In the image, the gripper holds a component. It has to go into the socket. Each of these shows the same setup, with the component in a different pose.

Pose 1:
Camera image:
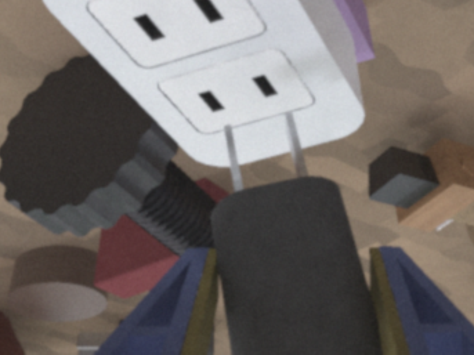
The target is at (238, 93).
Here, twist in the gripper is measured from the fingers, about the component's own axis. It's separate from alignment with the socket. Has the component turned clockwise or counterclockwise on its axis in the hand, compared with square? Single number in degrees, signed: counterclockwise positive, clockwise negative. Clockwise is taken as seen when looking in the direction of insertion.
0
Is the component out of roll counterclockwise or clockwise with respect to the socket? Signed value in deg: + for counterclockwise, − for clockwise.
-21
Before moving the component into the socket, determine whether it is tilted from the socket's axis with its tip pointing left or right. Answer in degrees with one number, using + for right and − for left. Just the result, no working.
-9
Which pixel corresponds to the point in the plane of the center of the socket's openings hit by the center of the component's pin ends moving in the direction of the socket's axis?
(257, 89)

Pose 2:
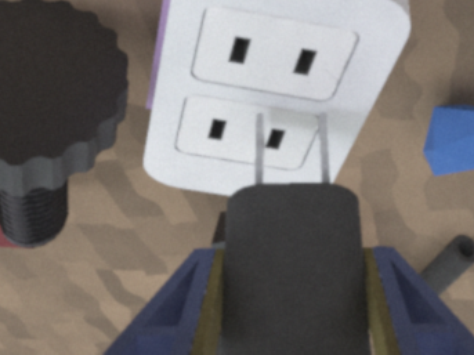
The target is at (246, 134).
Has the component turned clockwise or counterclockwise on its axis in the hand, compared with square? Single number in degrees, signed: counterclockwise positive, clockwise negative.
0
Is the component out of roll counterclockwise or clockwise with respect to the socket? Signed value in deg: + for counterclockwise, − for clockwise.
13
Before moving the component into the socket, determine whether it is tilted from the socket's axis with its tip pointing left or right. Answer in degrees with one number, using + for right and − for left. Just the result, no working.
-4
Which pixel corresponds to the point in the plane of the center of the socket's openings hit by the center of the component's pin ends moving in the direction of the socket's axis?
(291, 114)

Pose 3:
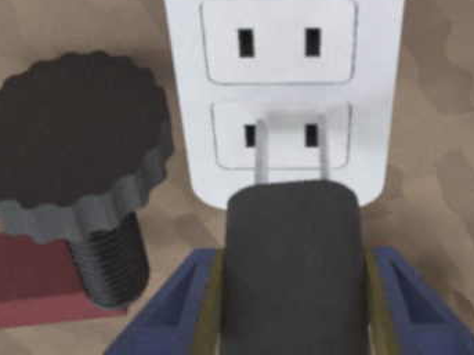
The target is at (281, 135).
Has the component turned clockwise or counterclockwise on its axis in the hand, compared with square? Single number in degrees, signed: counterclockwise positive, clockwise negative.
8
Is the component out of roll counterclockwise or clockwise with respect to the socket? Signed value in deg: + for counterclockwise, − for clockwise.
8
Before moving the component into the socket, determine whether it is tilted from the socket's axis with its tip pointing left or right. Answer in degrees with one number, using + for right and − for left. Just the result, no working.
0
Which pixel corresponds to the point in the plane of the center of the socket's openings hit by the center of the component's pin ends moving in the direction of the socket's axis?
(292, 118)

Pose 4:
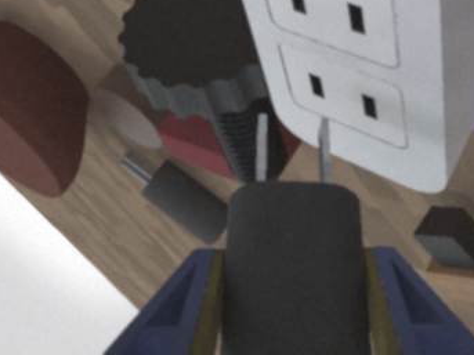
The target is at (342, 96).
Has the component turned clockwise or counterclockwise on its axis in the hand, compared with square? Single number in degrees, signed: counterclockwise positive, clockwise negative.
-6
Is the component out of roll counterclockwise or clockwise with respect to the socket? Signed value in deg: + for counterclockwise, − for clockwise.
-15
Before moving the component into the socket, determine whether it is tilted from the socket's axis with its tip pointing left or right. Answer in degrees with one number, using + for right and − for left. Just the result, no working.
-29
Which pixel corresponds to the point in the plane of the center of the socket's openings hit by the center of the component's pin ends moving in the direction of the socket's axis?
(317, 85)

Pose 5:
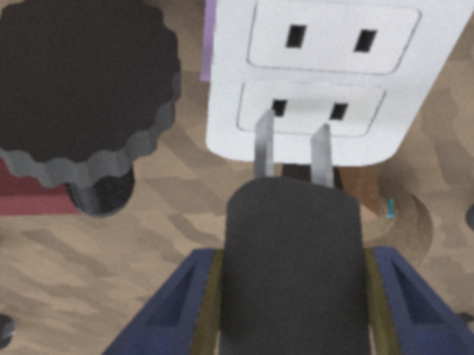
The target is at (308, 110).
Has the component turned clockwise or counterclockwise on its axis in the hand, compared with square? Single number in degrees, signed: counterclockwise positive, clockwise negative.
-25
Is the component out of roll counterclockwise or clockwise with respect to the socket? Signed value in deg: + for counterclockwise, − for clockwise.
-18
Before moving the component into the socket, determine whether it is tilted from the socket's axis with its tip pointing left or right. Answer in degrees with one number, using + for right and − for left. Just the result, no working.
0
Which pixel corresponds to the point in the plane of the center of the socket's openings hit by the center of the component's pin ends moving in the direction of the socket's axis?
(292, 111)

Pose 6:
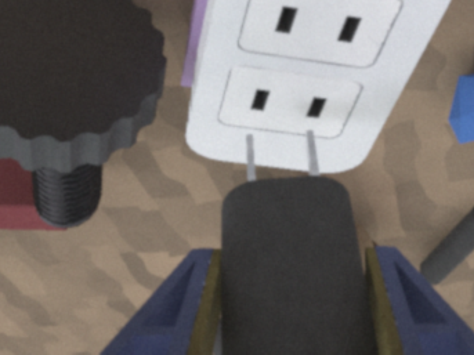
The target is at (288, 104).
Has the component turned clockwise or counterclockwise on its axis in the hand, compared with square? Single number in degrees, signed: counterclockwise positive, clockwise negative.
0
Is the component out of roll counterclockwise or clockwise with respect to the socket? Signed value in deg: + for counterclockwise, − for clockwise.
13
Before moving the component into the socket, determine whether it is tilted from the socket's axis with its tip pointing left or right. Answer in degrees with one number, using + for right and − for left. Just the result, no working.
-5
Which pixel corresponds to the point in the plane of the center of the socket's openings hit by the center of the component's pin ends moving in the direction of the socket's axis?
(280, 106)

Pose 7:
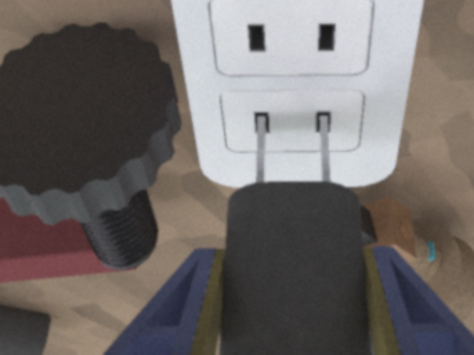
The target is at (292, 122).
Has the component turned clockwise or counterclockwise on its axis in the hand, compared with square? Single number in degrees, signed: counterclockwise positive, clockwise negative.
0
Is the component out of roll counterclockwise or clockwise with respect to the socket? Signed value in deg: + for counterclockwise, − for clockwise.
0
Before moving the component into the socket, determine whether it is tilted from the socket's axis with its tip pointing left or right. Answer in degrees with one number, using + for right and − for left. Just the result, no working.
0
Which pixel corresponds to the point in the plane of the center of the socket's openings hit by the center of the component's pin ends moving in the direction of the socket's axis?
(292, 122)

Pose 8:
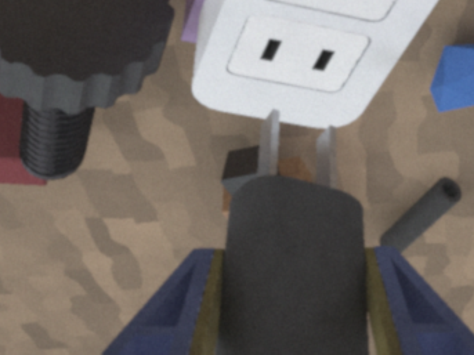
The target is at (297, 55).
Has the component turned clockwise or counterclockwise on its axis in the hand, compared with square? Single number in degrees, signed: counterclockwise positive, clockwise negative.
-24
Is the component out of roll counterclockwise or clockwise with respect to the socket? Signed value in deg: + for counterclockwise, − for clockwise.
-6
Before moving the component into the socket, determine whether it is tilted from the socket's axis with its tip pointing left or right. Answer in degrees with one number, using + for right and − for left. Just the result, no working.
2
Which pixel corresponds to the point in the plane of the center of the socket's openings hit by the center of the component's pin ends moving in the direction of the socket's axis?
(297, 46)
